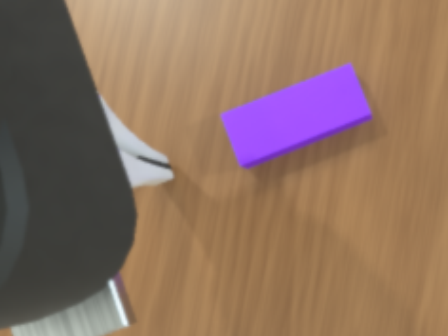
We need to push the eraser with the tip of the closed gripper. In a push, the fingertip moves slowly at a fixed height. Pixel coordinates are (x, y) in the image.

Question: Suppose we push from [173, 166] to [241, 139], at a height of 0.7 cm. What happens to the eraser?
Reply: It slides along with almost no turn.
